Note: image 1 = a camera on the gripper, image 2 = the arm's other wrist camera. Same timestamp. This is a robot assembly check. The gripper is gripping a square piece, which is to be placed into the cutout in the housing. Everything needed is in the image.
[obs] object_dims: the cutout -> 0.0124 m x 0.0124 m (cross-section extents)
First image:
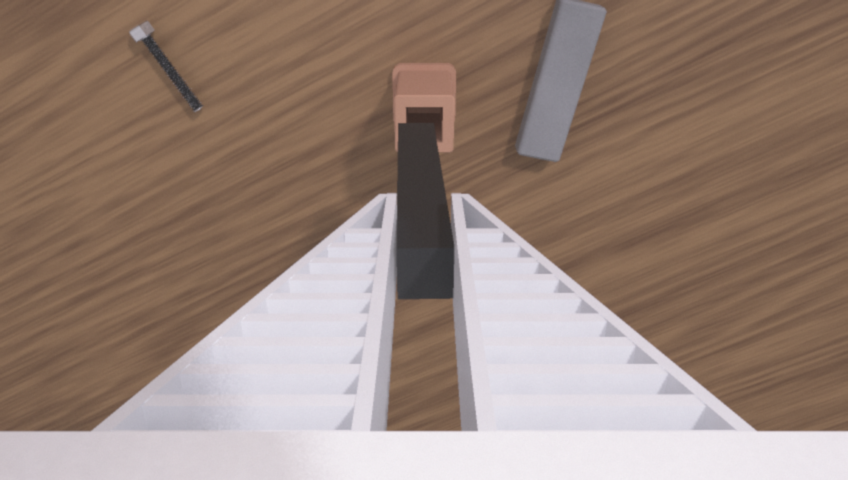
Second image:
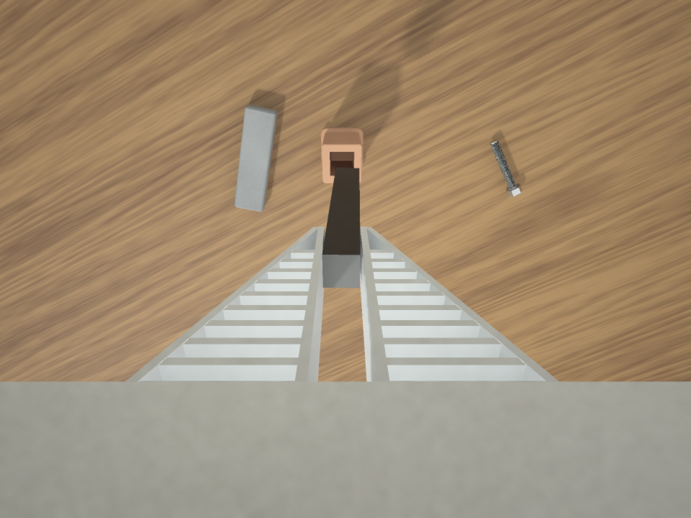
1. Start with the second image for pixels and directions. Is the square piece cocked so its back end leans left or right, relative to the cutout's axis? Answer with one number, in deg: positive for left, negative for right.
2

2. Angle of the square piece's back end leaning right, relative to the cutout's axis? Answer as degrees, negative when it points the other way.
-2

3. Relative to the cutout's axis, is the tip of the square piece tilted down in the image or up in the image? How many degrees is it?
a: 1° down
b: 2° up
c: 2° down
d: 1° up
b

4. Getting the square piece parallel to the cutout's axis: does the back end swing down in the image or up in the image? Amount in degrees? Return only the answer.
up, 2°

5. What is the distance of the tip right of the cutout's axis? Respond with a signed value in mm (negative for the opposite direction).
2.6

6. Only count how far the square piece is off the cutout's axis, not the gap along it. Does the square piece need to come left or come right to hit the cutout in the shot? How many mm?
Left, 2.6 mm

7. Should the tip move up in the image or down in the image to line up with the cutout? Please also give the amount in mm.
up, 2.0 mm

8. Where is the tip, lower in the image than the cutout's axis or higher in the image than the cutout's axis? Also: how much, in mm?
lower, 2.0 mm
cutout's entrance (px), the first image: (424, 124)
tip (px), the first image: (415, 140)
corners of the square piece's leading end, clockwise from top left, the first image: (397, 123), (433, 122), (433, 157), (398, 157)
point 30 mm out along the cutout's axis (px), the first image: (424, 155)
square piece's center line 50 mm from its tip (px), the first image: (420, 200)
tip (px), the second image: (347, 179)
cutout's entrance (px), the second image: (342, 164)
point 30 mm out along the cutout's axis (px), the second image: (342, 179)
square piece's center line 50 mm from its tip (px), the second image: (344, 220)
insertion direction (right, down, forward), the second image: [0.00, -0.42, 0.91]
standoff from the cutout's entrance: 22.0 mm
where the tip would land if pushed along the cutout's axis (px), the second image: (347, 167)
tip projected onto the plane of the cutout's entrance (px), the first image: (416, 118)
